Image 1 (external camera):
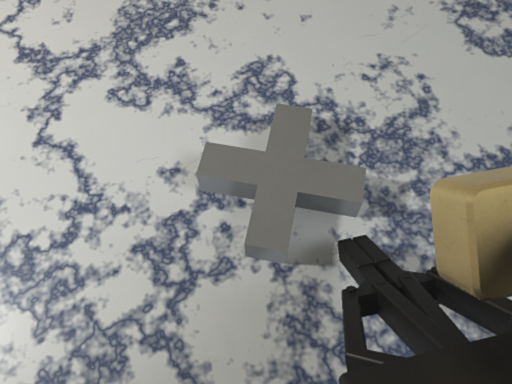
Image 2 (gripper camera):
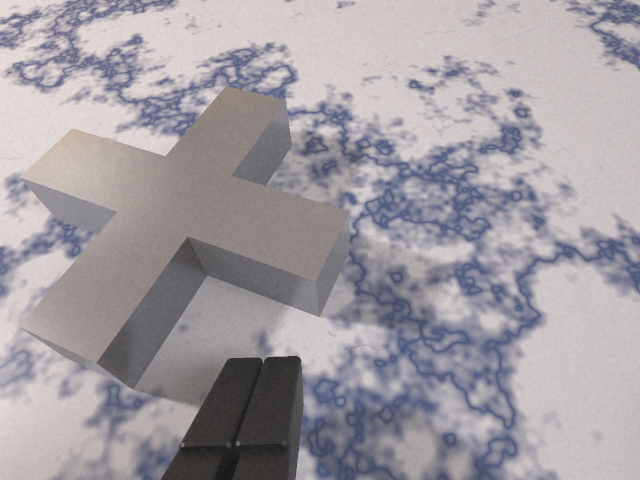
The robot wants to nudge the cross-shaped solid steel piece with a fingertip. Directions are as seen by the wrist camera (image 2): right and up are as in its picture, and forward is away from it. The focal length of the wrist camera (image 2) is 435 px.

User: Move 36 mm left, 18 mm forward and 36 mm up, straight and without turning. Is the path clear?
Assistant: No.
